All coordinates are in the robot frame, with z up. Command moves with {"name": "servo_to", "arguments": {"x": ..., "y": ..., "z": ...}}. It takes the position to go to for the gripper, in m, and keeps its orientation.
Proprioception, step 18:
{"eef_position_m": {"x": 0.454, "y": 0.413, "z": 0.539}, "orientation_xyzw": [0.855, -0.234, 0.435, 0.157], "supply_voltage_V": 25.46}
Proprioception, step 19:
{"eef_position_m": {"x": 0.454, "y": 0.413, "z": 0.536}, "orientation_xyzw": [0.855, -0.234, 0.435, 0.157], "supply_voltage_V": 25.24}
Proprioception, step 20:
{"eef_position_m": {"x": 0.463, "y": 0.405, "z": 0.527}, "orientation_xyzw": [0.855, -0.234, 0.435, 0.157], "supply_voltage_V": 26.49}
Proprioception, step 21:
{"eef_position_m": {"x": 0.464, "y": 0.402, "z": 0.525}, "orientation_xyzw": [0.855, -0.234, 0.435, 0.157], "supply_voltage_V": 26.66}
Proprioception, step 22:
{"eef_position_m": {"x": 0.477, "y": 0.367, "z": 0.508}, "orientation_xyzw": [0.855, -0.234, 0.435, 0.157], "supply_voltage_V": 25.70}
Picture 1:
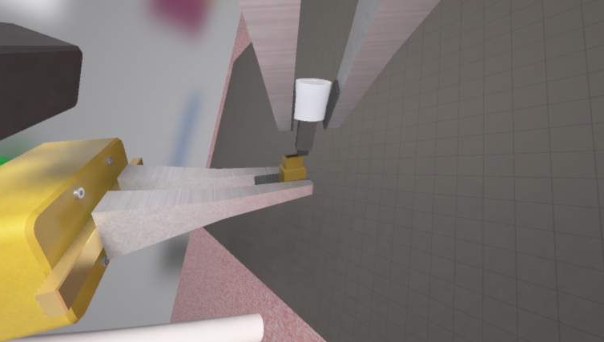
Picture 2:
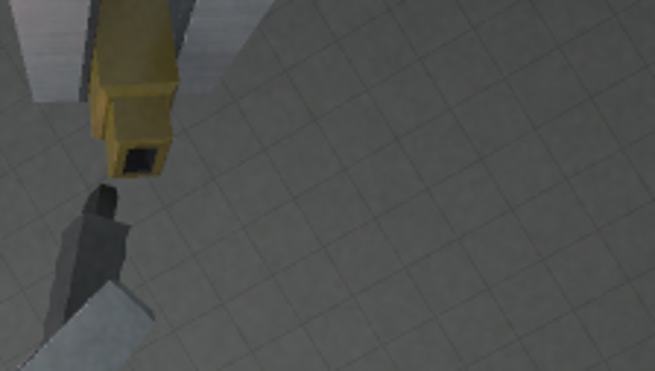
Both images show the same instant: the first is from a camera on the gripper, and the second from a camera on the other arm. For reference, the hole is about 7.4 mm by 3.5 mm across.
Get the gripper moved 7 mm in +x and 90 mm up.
{"name": "servo_to", "arguments": {"x": 0.484, "y": 0.367, "z": 0.598}}
